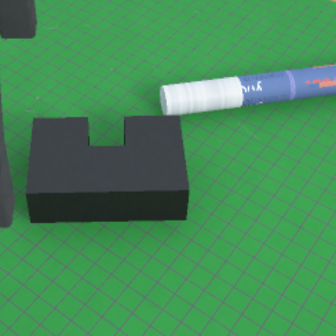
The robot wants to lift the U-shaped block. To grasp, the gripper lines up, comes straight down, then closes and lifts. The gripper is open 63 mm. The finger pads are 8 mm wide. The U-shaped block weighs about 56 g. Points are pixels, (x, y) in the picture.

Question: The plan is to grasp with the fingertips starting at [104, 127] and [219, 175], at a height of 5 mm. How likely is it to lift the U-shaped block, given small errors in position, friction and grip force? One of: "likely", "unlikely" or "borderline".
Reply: borderline
